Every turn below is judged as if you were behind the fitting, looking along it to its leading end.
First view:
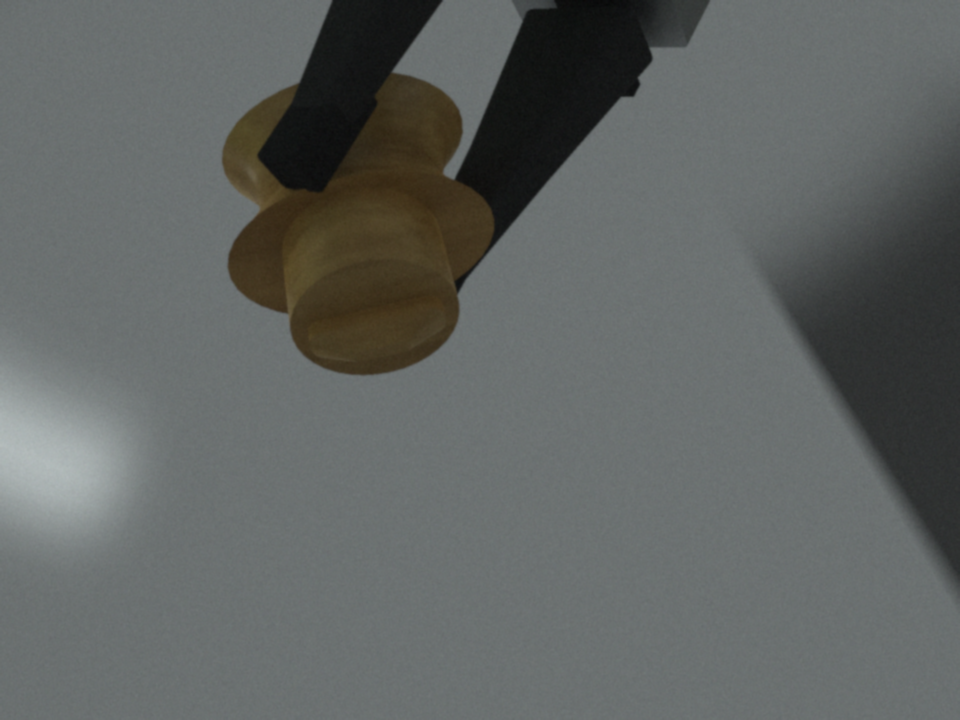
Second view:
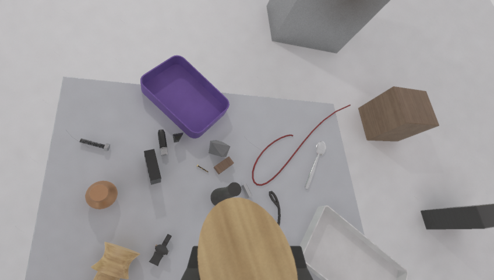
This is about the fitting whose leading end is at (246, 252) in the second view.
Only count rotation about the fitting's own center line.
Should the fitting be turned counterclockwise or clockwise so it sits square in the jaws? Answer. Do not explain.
clockwise
